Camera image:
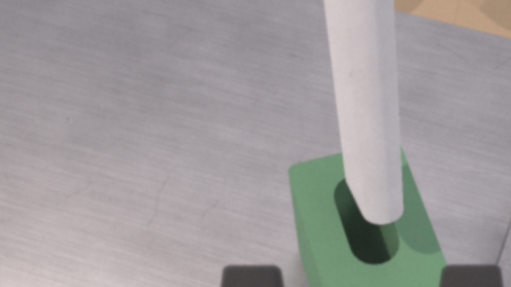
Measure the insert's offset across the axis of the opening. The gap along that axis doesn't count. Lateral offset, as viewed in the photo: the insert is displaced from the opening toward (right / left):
Right

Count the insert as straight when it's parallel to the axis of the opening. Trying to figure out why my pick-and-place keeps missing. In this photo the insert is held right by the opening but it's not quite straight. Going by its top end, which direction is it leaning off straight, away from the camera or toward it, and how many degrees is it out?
Away from the camera, 20°

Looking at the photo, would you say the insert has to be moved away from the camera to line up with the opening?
No

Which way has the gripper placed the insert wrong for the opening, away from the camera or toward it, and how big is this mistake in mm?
Away from the camera, 0.8 mm.

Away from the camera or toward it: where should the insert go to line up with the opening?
Toward it

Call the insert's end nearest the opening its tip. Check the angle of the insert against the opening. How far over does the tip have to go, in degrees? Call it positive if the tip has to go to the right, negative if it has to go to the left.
-7°

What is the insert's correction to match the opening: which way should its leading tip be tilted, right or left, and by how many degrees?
Left, 7 degrees
